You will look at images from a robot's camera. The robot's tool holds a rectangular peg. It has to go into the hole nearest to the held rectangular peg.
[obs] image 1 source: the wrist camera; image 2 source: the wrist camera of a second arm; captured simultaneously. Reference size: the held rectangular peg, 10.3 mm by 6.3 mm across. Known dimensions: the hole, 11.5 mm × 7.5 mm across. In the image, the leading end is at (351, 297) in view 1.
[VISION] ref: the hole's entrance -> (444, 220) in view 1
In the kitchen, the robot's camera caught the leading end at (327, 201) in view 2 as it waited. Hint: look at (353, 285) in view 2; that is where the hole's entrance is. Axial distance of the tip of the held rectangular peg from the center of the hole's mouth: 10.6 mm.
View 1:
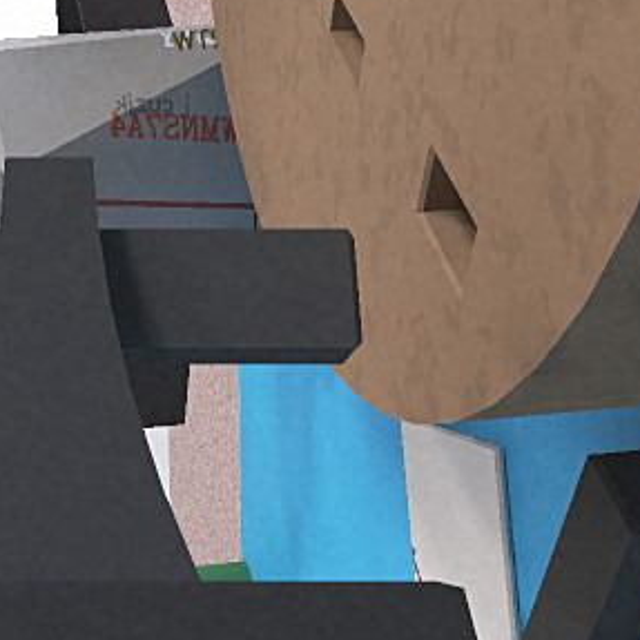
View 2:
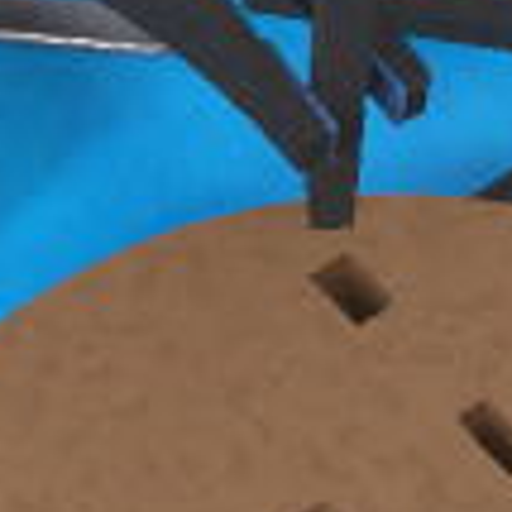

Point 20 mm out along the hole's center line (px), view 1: (226, 238)
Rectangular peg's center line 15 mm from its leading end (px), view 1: (177, 297)
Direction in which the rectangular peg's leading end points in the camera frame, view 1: [1.00, 0.00, 0.00]
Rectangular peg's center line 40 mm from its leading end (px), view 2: (342, 18)
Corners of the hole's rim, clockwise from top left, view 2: (309, 272), (349, 248), (398, 298), (357, 324)
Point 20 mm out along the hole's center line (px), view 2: (355, 195)
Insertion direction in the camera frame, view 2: [0.01, 0.70, 0.71]
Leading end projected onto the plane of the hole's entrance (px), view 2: (327, 248)
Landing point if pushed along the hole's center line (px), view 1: (472, 287)
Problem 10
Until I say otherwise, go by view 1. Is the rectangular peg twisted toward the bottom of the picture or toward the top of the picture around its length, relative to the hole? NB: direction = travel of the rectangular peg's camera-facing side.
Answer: Down
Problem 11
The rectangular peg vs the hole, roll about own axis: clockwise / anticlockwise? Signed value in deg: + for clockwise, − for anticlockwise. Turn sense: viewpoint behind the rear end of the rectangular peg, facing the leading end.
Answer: +31
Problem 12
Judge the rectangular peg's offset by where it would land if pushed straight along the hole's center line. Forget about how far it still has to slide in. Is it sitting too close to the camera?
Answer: Yes
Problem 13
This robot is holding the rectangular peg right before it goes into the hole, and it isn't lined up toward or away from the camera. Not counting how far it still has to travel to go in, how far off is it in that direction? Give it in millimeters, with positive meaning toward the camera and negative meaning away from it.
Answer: +4.9 mm
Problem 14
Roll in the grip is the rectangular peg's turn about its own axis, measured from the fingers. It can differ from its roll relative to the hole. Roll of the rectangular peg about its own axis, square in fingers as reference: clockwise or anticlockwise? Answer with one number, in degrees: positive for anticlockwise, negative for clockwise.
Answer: -28
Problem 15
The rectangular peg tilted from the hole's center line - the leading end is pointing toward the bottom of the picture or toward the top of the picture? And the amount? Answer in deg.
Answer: Down, 5°
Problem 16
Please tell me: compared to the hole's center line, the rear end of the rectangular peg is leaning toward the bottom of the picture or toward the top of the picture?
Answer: Up
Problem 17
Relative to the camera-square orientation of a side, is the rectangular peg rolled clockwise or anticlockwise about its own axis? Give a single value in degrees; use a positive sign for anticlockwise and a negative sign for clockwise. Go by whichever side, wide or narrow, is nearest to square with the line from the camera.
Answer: +16
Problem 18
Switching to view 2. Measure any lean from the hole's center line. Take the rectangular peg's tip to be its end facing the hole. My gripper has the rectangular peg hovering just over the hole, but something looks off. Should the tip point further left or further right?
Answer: Further right.
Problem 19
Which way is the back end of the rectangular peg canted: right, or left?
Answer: It's canted right.
